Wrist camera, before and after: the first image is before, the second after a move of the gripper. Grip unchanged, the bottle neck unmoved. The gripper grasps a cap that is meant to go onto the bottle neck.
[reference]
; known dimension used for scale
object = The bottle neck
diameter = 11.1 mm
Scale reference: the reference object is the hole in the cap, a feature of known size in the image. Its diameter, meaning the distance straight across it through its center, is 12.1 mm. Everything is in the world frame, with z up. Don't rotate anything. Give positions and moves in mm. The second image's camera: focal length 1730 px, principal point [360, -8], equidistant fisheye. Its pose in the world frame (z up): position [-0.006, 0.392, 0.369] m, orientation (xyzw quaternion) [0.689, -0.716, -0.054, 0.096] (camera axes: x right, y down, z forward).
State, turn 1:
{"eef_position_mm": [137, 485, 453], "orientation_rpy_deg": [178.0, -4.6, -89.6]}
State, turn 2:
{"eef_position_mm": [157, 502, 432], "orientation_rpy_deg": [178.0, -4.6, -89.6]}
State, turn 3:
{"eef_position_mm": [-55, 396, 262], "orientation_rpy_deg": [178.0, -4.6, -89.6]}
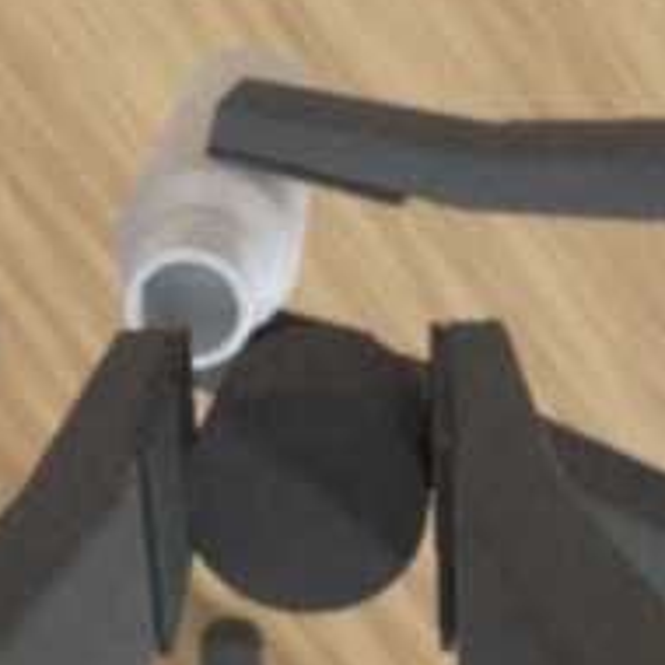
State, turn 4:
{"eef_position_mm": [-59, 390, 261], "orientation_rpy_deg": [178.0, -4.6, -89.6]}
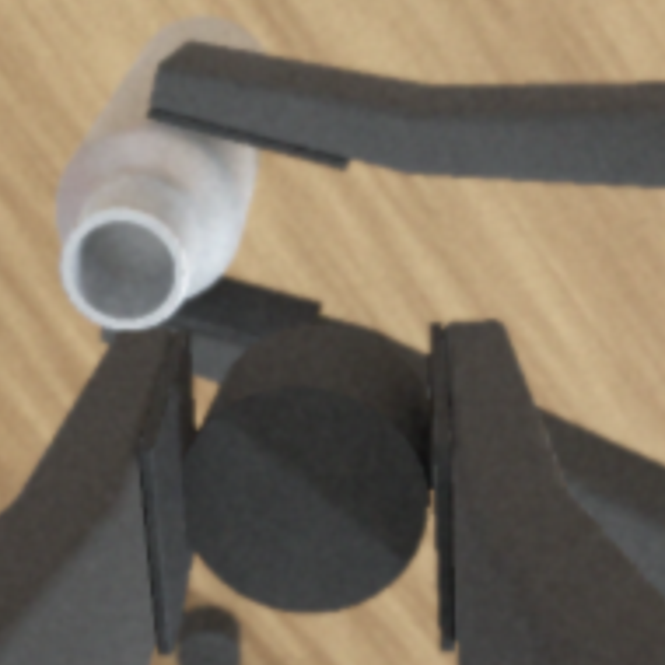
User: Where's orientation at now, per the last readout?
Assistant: [178.0, -4.6, -89.6]
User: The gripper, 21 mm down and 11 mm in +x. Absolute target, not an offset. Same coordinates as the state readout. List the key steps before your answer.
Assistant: Now at [-59, 390, 261]
Move by [11, 0, -21]
x: -59 + 11 = -48
y: 390 + 0 = 390
z: 261 - 21 = 240
So: [-48, 390, 240]
